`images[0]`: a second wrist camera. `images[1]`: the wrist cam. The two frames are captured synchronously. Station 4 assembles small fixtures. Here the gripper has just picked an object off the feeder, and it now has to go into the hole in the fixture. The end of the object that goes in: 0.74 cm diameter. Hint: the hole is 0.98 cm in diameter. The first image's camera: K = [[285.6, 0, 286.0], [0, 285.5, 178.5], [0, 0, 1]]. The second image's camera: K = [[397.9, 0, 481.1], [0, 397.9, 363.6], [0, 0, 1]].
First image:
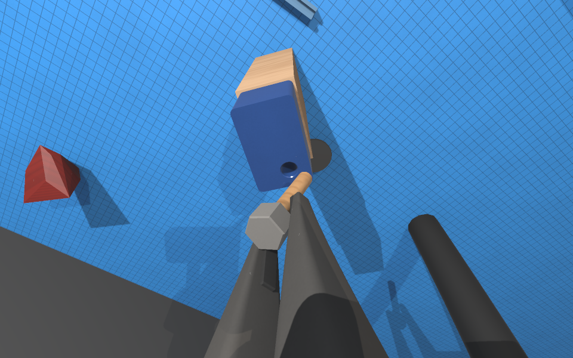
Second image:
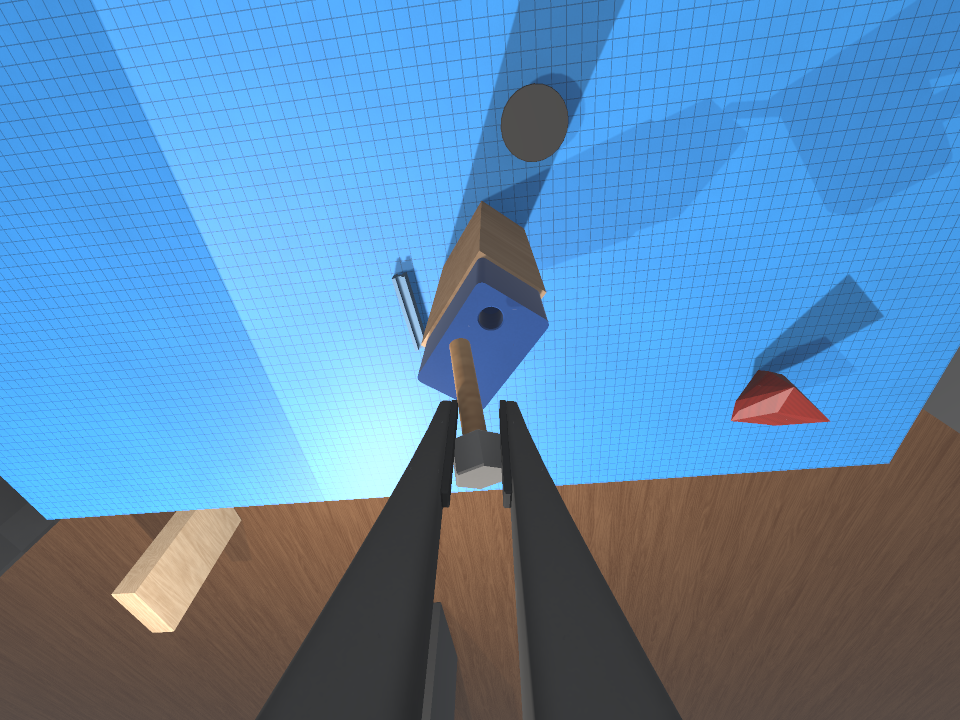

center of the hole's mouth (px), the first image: (289, 169)

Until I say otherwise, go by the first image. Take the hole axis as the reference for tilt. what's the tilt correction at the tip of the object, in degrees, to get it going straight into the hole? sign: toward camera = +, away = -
+7.4°

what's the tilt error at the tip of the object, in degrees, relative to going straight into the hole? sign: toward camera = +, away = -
-7.4°

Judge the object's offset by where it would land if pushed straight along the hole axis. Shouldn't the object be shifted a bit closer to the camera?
No
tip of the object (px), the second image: (459, 345)

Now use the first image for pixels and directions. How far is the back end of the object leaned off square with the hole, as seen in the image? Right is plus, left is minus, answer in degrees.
-19.9°

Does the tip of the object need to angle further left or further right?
Further left
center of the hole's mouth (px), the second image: (491, 318)
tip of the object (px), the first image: (305, 178)
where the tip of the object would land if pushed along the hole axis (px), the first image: (303, 157)
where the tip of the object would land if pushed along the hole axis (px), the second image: (462, 318)
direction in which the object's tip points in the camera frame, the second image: [-0.16, -0.76, 0.62]
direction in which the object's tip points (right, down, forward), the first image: [0.35, -0.40, 0.84]
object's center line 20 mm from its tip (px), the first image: (291, 196)
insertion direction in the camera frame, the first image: [0.01, -0.53, 0.85]
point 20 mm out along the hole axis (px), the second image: (491, 342)
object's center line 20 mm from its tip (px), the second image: (467, 391)
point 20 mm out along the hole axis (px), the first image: (289, 188)

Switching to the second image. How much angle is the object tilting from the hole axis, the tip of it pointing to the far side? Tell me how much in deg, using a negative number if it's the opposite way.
-18.5

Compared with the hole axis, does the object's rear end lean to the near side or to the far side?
far side
